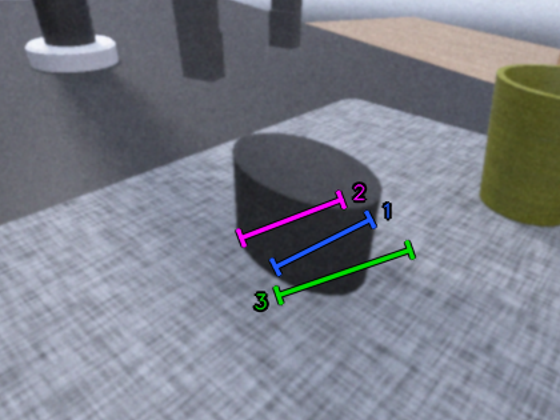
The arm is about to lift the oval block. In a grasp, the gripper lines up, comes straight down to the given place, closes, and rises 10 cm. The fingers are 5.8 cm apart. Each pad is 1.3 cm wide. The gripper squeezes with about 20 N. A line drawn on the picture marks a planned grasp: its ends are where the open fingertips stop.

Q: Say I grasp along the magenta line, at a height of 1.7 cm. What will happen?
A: It's held firmly, and lifts cleanly.
